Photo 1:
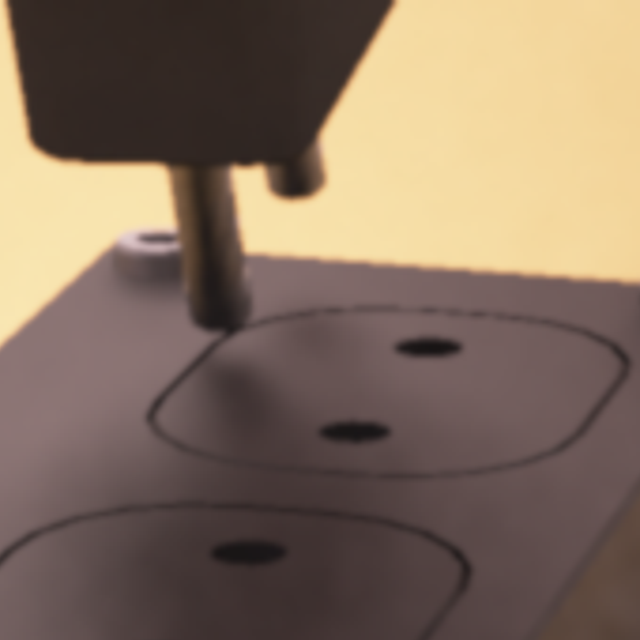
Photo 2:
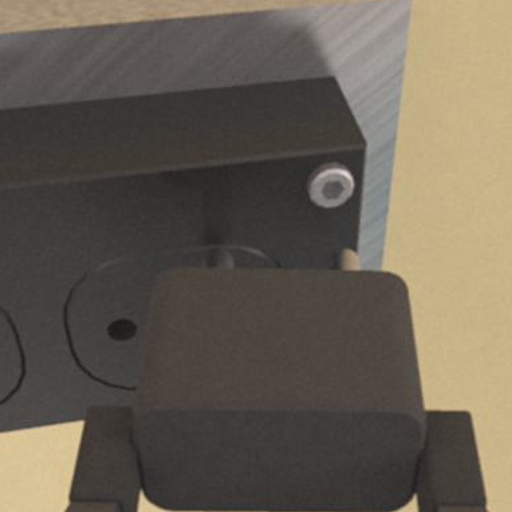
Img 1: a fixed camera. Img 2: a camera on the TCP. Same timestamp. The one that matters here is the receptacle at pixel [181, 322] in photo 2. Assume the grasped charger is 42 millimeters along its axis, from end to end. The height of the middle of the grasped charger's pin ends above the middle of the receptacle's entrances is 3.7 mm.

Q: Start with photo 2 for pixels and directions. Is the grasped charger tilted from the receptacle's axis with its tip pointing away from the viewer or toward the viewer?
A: Away

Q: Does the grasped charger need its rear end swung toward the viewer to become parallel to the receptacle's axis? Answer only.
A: No

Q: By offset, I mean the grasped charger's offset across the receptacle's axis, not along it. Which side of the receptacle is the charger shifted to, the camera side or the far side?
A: The camera side, 10.9 mm.

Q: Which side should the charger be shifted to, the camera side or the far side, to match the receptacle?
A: The far side, 10.9 mm.

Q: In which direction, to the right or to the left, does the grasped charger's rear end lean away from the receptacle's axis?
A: Left
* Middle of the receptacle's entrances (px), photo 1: (392, 388)
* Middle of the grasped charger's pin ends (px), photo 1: (261, 255)
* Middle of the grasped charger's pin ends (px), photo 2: (281, 258)
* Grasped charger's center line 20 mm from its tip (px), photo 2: (280, 346)
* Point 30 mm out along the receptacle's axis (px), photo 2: (210, 464)
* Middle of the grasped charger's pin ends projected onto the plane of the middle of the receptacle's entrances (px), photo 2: (276, 242)
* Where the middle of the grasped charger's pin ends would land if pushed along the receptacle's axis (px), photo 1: (262, 307)

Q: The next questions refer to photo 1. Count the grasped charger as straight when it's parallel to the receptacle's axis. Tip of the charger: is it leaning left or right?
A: Right.

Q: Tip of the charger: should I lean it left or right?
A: Left.

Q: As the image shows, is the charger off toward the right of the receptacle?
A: No

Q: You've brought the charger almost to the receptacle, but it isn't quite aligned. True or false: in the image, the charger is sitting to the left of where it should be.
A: True
